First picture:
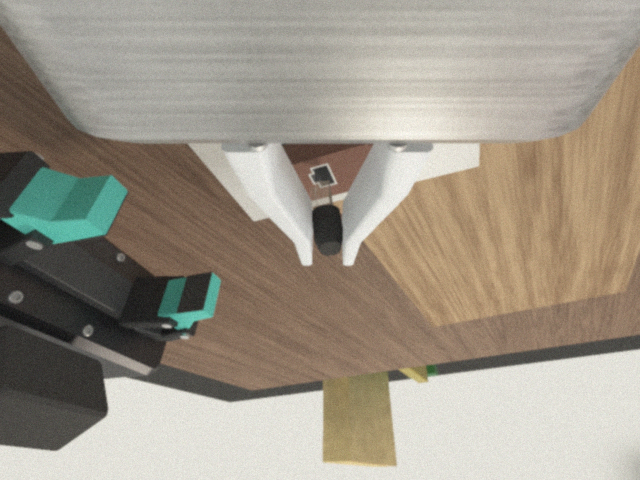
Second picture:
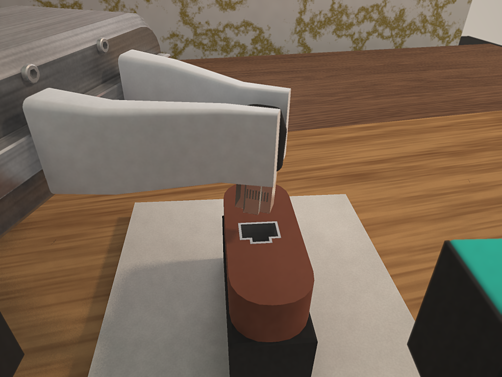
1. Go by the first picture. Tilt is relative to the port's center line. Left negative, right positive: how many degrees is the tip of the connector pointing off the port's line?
-7°
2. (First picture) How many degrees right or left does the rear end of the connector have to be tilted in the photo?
7° left.
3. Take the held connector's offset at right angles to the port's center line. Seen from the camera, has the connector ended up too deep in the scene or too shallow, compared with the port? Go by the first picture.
Too shallow
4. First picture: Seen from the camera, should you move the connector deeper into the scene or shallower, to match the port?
Deeper
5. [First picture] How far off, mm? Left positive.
1 mm
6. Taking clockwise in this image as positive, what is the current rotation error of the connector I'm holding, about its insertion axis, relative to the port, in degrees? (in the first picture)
+20°
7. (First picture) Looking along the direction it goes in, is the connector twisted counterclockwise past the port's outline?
No.
